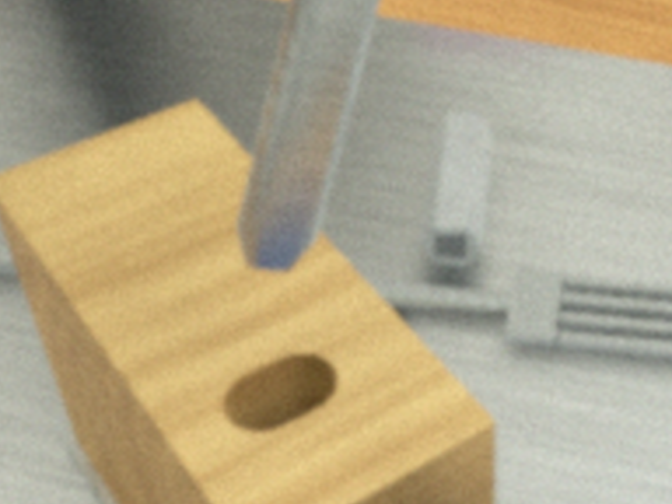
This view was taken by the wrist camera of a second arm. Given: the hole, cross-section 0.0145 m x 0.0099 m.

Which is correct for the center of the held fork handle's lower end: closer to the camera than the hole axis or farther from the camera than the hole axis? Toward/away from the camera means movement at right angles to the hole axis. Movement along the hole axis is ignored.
closer
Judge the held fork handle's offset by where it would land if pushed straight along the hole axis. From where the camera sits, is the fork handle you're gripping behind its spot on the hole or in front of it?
In front
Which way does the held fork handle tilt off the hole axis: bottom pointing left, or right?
left
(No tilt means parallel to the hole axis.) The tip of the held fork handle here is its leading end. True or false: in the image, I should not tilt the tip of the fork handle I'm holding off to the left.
True
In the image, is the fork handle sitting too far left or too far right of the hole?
Right
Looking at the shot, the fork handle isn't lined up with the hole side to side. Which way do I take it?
Left
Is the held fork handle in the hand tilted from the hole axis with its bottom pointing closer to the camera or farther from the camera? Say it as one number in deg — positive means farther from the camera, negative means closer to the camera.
-20
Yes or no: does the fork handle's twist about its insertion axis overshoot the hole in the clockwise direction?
Yes
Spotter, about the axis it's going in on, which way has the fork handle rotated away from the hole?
Clockwise
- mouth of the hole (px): (281, 391)
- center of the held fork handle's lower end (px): (268, 265)
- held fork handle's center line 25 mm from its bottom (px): (323, 48)
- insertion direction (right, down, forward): [-0.05, 0.72, 0.69]
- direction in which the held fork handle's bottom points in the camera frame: [-0.30, 0.90, 0.31]
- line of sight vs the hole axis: 41 degrees
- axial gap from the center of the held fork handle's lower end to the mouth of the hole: 23.1 mm
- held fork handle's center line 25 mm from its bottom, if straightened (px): (239, 79)
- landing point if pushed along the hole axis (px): (289, 400)
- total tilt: 28 degrees
